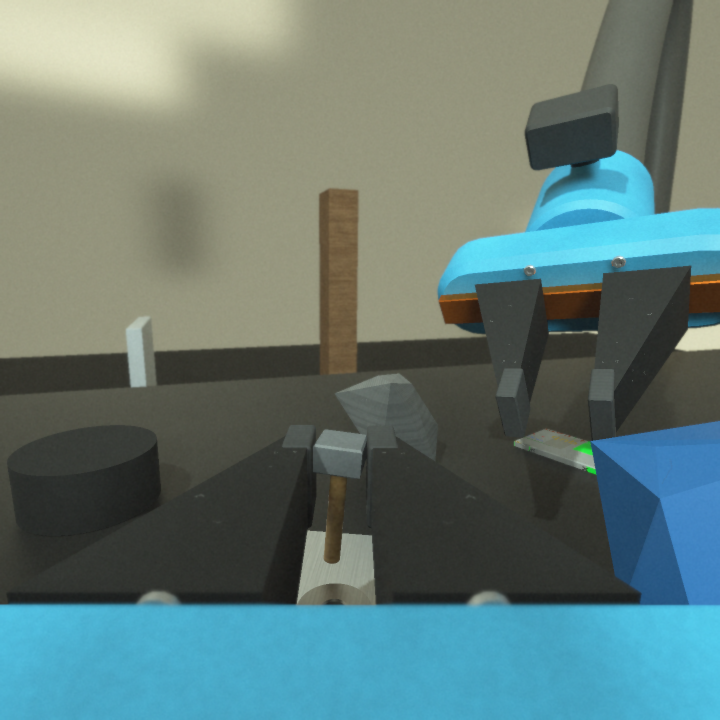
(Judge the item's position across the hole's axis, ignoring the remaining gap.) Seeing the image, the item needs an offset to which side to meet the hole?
The right
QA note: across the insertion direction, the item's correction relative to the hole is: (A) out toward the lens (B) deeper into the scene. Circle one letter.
A
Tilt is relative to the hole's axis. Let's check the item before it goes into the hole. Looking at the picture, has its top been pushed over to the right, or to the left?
Right
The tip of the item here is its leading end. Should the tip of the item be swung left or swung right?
It should be swung right.
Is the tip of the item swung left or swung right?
It's swung left.
